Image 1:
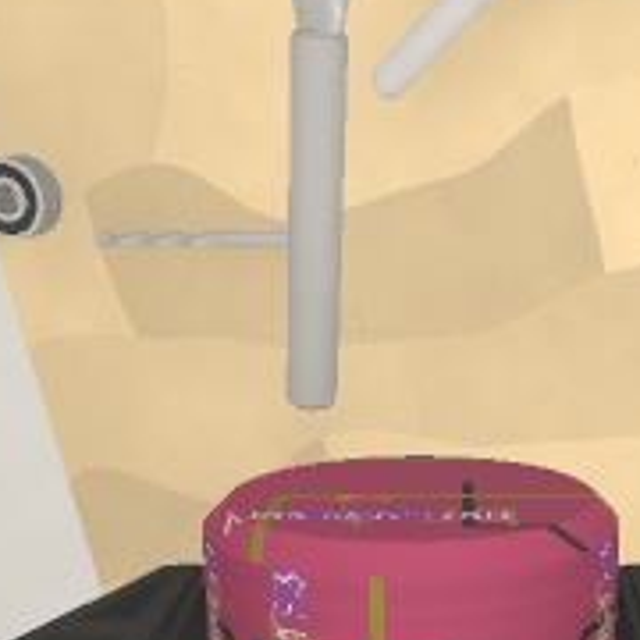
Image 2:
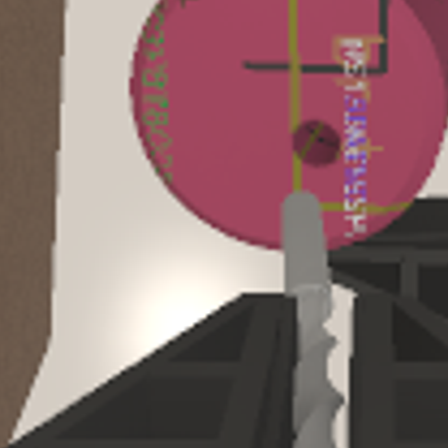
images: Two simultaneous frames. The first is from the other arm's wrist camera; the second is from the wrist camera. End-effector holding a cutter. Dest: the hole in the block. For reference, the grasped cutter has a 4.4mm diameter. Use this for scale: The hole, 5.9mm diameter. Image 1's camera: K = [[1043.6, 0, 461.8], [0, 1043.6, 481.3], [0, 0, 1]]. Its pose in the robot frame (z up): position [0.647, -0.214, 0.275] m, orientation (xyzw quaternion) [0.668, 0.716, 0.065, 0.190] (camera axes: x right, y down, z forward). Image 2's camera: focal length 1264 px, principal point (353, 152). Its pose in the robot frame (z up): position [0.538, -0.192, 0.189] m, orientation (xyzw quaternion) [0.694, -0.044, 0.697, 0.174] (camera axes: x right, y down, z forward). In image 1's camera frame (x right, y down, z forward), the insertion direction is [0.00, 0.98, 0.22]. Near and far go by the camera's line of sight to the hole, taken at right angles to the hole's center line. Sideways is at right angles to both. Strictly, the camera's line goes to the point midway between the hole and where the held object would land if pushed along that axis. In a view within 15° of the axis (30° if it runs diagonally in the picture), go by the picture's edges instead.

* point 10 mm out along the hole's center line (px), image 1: (361, 393)

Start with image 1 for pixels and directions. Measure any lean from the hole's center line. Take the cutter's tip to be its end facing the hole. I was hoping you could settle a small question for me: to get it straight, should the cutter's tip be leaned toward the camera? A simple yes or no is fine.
Yes

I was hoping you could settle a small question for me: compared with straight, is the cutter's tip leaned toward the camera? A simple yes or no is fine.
No
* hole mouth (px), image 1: (363, 502)
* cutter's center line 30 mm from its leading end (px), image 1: (319, 41)
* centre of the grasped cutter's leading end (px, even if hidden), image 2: (301, 207)

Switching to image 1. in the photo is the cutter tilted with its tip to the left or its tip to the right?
left

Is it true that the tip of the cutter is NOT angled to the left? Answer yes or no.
no
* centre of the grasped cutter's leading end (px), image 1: (311, 402)
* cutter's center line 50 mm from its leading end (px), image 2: (317, 401)
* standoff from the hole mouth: 9.2 mm
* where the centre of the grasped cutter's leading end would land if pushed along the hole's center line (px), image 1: (314, 502)
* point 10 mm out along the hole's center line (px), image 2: (297, 174)
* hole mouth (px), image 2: (315, 145)
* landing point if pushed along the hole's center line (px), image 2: (316, 179)

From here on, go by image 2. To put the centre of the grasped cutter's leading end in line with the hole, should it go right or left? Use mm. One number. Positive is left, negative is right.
2.3

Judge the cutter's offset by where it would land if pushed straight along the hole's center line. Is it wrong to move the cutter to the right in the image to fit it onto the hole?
Yes
